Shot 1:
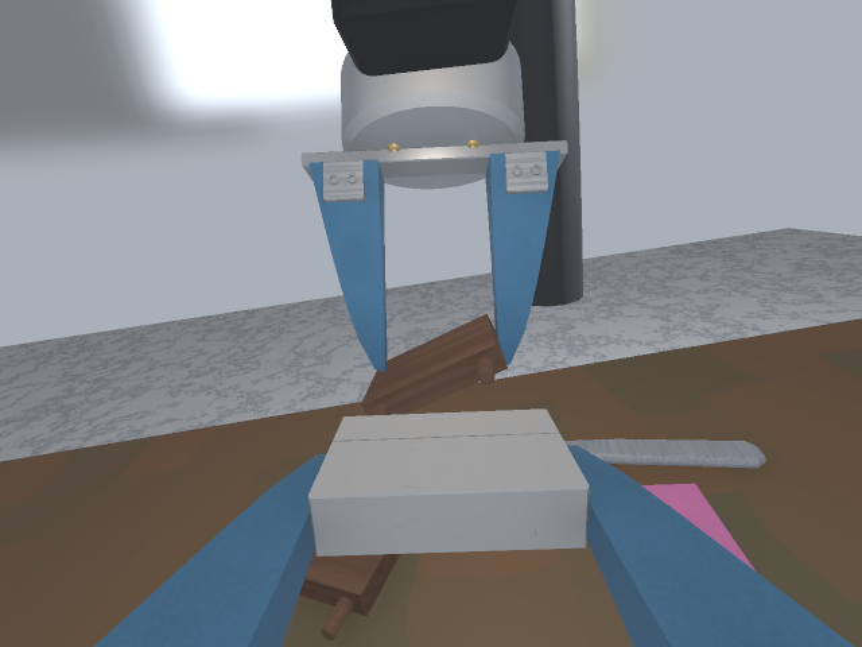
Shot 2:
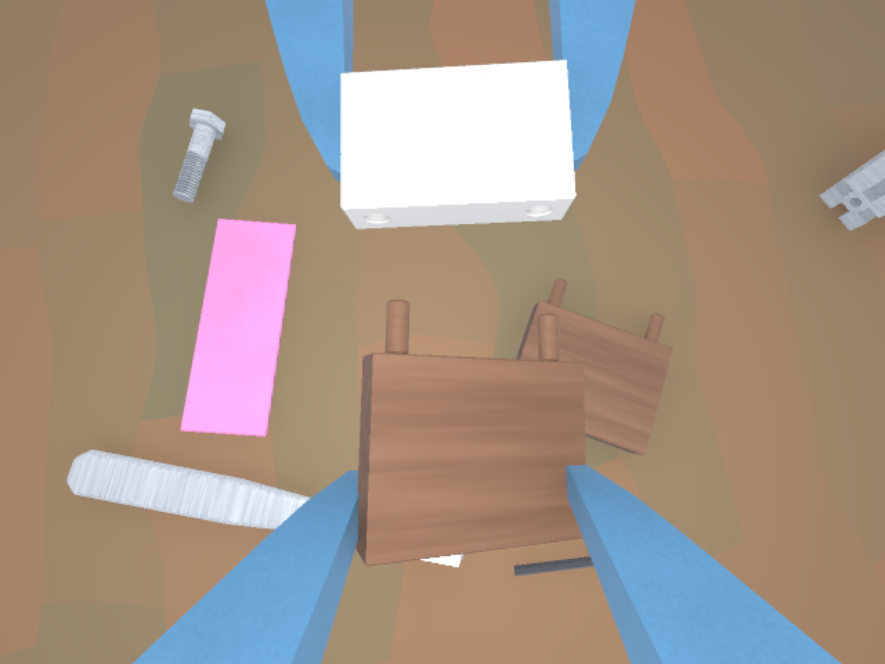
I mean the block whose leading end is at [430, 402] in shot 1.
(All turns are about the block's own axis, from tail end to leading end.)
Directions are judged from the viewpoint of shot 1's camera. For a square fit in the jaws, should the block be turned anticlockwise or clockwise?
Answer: clockwise

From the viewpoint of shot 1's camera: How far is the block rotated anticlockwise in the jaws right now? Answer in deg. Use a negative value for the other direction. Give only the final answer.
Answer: 24.5
